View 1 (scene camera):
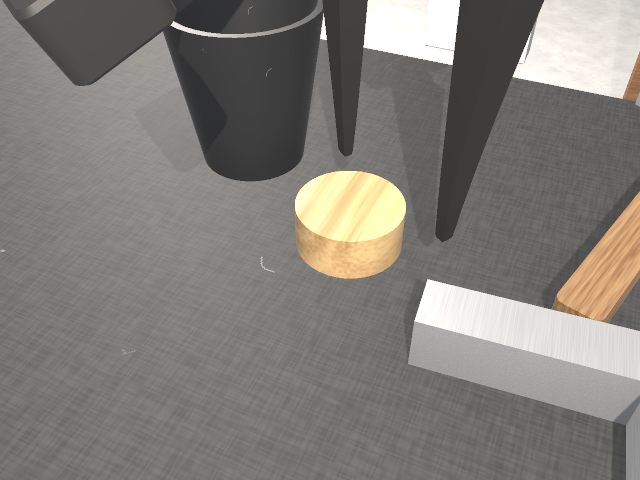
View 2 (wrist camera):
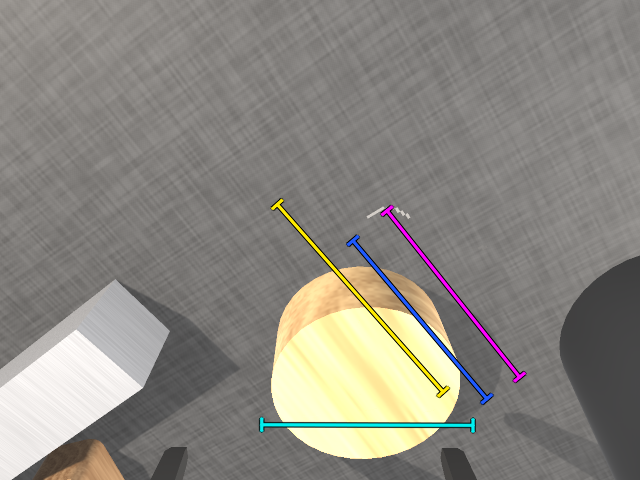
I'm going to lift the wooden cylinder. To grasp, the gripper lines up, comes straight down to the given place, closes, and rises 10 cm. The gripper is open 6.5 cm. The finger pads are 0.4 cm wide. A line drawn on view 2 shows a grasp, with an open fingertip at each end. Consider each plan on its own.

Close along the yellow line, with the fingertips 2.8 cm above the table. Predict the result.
The fingers miss it, and close on air.

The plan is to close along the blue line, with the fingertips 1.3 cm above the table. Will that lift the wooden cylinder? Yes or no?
No
